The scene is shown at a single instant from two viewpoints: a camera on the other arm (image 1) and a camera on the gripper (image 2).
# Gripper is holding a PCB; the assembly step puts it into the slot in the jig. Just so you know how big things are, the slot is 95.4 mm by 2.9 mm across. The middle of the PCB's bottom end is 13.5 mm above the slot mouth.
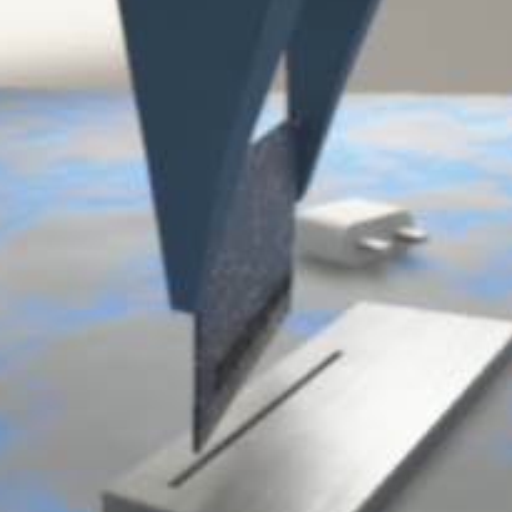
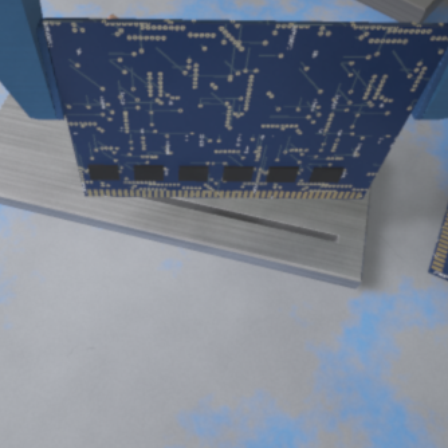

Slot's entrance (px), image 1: [267, 410]
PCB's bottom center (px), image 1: [249, 371]
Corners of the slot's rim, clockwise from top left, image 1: [168, 483], [334, 352], [343, 353], [178, 486]
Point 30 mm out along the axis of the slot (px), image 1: [261, 309]
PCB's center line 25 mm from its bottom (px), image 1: [252, 286]
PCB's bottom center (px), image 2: [224, 196]
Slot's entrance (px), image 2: [207, 209]
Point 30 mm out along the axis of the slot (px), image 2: [212, 159]
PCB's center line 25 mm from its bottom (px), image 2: [232, 144]
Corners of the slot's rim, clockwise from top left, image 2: [89, 178], [335, 234], [334, 241], [86, 184]
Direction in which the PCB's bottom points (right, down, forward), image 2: [-0.02, 0.54, 0.84]
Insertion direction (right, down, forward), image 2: [0.00, 0.45, 0.89]
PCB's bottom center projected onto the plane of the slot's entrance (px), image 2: [220, 216]
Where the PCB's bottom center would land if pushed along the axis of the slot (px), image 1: [252, 416]
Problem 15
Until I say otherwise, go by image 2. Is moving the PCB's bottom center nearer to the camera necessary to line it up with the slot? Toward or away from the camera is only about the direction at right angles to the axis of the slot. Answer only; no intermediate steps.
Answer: No
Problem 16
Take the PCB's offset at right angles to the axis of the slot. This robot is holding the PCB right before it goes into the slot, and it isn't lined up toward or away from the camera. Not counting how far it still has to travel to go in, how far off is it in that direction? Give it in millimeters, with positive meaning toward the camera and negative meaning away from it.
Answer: +2.2 mm
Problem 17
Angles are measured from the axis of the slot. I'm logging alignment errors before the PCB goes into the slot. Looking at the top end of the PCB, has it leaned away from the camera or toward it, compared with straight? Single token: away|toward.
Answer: away
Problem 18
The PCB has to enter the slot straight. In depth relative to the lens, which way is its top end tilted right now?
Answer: Away from the lens
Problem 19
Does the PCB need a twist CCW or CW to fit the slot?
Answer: It needs a 14.9° twist CW.
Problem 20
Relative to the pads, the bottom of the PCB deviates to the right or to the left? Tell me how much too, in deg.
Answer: 0.9° left
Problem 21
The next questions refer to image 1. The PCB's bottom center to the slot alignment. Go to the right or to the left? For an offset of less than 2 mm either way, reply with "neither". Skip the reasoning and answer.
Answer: Right
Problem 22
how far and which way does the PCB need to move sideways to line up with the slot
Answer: 4.2 mm right
